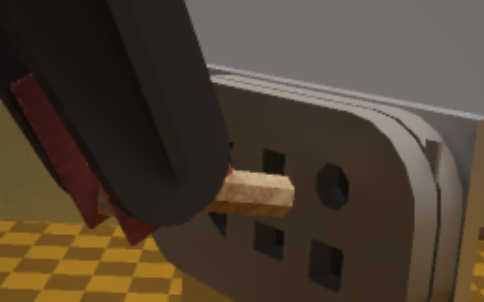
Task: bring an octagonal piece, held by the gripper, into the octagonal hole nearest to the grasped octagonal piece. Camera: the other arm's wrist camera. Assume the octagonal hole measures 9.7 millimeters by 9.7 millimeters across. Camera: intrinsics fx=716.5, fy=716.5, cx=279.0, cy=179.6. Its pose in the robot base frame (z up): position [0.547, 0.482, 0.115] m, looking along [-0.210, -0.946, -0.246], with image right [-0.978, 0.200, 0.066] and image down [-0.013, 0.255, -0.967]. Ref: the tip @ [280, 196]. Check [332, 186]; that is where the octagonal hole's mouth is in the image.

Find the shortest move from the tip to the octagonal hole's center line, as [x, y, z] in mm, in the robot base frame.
[-2.7, 4.6, 2.1]

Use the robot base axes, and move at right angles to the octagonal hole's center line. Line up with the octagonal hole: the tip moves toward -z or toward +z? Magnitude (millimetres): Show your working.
Move toward the bottom of the picture ≈ -0.1 mm, along [-0.18, 0.31, -0.94]
Move away from the viewer ≈ -5.7 mm, along [0.47, -0.81, -0.35]
z: -0.1 × -0.94 + -5.7 × -0.35 = 2.1 mm
=> 2.1 mm +z

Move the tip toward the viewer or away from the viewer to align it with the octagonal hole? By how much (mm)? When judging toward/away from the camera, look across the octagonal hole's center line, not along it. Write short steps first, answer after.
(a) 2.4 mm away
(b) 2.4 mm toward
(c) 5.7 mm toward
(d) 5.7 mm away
Tip at [280, 196], octagonal hole at [332, 186]
Gap along the axis ≈ 9.7 mm
Pushed straight in, it lands at [313, 190]
Its miss has a component of 18.5 px away from the viewer
Scale that way ≈ 3.24 px/mm
Offset = 18.5 / 3.24 = 5.7 mm
=> c

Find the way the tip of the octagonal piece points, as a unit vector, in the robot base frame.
[-0.84, -0.50, -0.20]
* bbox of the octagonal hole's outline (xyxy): [315, 163, 349, 210]
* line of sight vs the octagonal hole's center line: 45 degrees
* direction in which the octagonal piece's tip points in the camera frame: [0.71, 0.08, 0.70]
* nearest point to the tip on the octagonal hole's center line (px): [298, 192]
